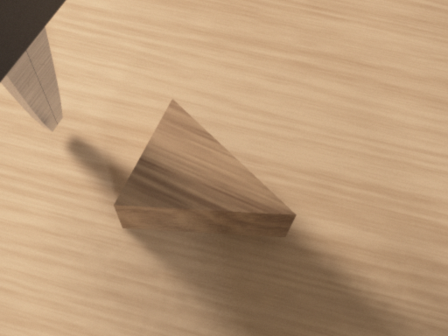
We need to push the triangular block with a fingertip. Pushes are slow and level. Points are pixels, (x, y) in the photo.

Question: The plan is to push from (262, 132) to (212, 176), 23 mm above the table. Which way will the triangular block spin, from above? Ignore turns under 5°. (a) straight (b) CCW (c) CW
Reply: c
